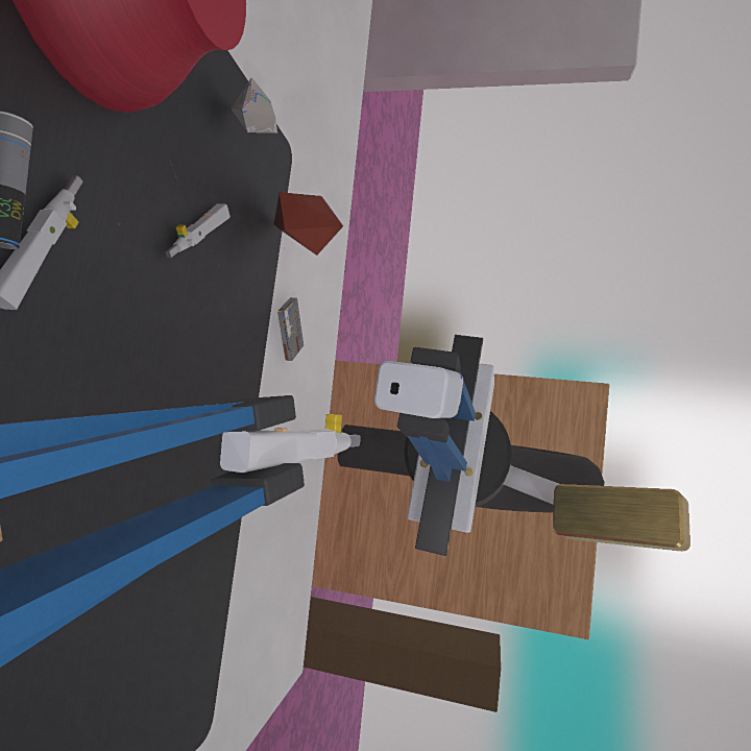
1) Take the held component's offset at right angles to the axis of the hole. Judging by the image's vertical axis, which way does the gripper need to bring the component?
Up

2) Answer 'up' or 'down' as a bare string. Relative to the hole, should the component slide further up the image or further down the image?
up

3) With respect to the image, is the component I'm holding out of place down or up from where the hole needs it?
down

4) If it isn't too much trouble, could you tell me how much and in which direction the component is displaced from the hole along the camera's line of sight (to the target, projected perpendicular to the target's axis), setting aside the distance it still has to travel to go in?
15.5 mm away from the camera

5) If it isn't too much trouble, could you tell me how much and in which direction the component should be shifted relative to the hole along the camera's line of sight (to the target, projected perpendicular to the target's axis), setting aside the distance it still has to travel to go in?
15.5 mm toward the camera

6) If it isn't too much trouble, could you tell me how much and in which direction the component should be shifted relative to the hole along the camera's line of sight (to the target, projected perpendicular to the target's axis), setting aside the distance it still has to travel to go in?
15.5 mm toward the camera
